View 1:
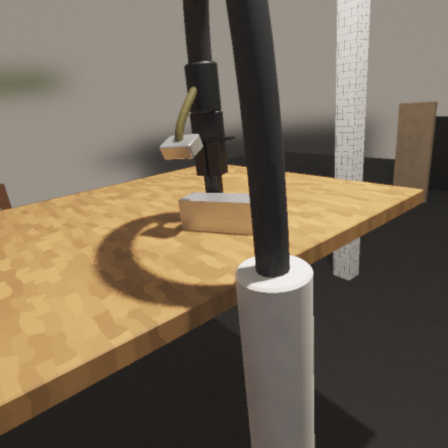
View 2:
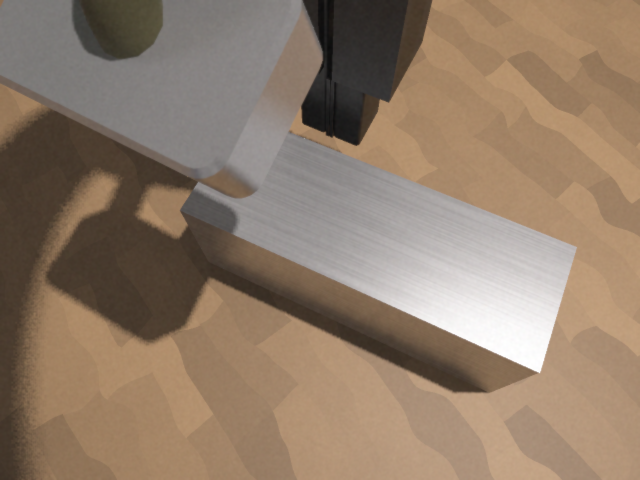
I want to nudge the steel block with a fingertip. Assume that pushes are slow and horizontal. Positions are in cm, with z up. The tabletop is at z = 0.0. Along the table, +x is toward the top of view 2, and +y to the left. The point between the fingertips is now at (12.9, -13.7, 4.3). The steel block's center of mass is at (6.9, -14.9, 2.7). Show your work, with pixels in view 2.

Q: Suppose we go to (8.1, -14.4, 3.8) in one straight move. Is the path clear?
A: Path of the gripper's tip: (340, 118) to (357, 221)
Height above the table: 4.3 cm to 3.8 cm
After 1.6 cm, a finger hits the steel block at (363, 162).
Answer: No
